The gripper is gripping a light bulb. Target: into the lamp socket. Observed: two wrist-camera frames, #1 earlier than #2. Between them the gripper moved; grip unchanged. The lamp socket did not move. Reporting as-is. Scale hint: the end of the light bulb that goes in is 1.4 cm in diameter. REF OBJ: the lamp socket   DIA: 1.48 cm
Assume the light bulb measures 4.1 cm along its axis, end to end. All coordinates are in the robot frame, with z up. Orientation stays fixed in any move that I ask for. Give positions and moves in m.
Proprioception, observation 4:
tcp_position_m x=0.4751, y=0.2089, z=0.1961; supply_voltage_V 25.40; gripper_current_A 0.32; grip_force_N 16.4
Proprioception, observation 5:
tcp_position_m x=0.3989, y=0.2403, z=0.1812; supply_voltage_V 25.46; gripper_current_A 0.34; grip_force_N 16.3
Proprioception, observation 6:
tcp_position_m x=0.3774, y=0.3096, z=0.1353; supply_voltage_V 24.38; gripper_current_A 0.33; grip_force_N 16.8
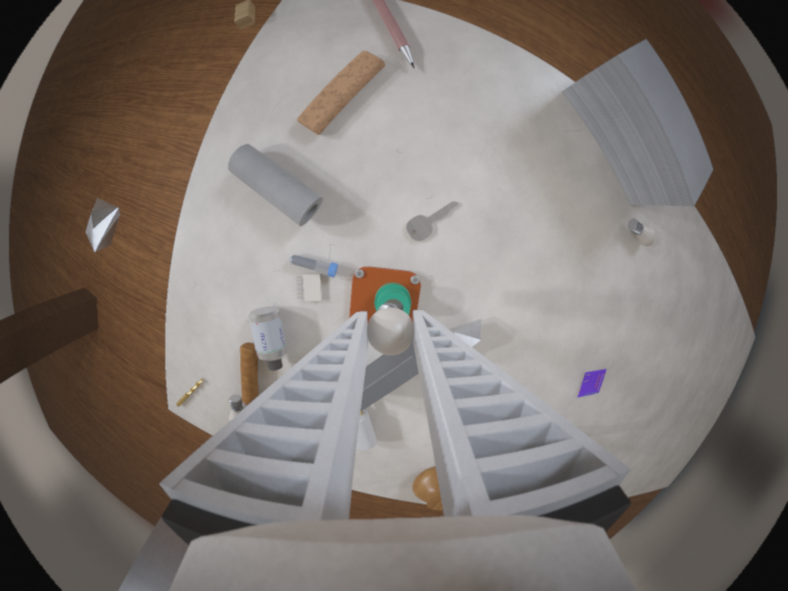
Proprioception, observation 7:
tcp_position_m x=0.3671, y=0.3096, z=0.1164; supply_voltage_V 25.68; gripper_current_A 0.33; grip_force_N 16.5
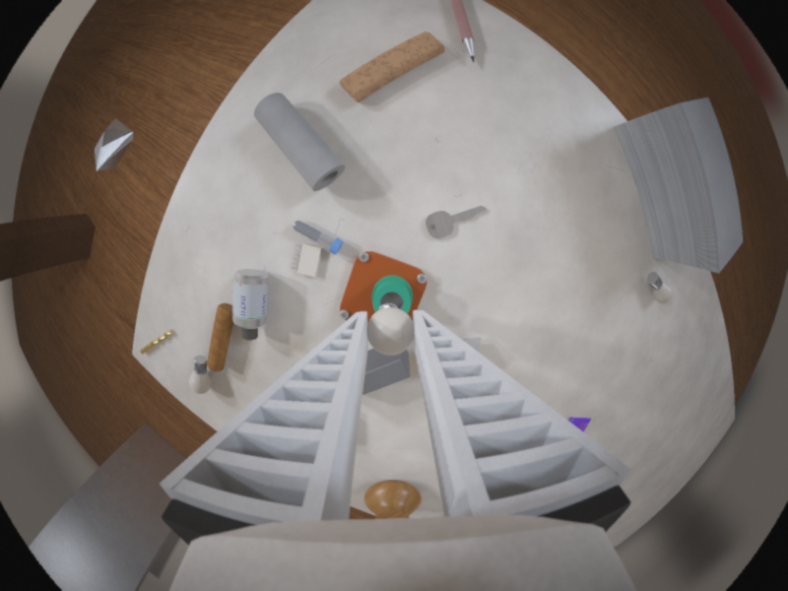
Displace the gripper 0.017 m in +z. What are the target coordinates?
x=0.3671, y=0.3096, z=0.1334
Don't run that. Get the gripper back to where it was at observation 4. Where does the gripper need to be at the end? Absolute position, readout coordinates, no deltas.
x=0.4751, y=0.2089, z=0.1961
